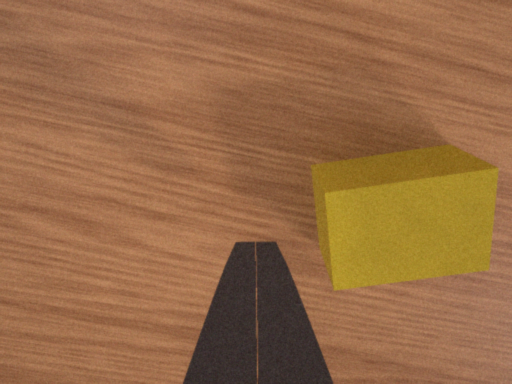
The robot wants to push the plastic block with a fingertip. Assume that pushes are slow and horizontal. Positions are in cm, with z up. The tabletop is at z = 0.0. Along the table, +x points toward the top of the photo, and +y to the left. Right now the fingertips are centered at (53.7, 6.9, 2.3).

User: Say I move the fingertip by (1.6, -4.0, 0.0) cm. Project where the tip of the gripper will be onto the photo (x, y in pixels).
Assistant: (375, 206)

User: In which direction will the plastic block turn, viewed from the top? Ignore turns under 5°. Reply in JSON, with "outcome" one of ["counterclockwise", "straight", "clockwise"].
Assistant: {"outcome": "clockwise"}

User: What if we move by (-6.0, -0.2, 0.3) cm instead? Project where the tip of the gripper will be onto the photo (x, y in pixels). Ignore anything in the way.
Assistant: (261, 379)

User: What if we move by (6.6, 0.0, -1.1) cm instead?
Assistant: (254, 45)

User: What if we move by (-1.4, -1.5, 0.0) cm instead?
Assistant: (296, 282)

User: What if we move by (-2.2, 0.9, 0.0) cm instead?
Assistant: (230, 298)

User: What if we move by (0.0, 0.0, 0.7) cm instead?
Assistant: (256, 258)
